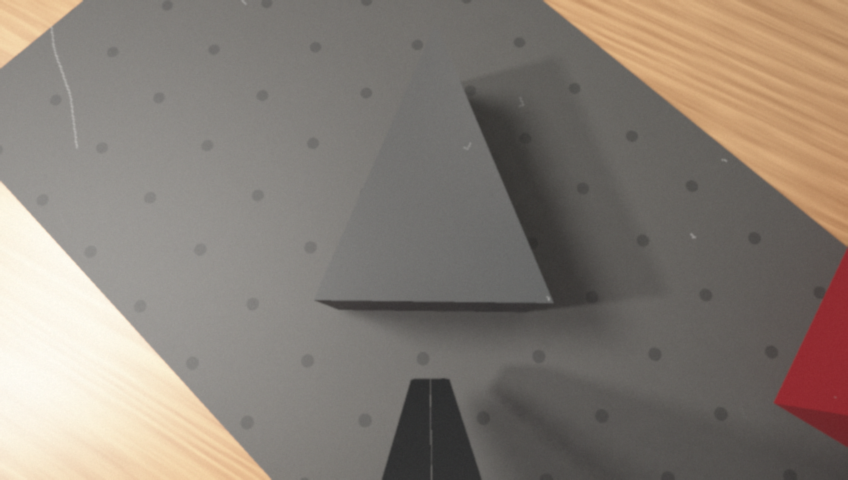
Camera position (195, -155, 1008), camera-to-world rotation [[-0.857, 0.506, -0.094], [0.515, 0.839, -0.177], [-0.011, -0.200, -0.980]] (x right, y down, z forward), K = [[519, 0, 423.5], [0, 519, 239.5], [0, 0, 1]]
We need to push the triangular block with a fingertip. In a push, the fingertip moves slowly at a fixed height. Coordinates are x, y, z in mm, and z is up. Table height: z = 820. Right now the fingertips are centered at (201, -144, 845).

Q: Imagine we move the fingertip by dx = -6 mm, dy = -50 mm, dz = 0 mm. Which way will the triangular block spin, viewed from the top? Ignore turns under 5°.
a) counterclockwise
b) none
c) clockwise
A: c
